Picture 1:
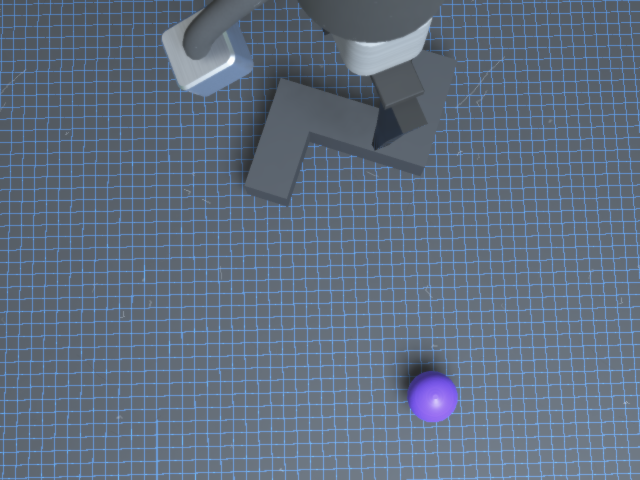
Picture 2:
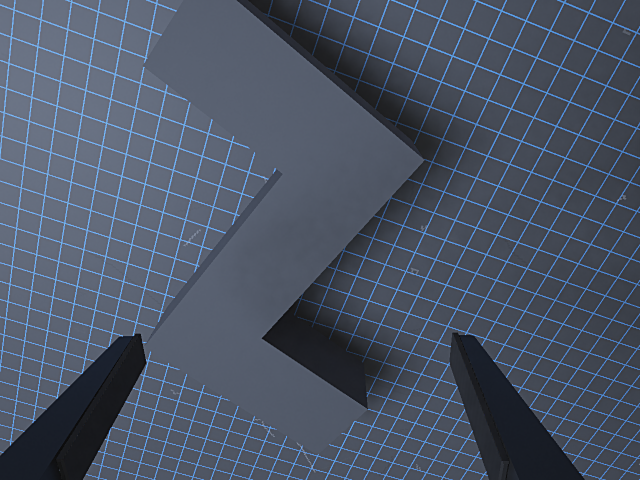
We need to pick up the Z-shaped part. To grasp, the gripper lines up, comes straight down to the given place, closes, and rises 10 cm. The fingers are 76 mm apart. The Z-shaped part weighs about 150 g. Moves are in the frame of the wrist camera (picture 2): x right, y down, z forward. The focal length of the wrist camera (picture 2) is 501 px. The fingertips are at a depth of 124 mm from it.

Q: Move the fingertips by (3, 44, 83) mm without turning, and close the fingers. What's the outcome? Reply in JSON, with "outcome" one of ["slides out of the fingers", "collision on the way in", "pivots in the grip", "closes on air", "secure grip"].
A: {"outcome": "slides out of the fingers"}
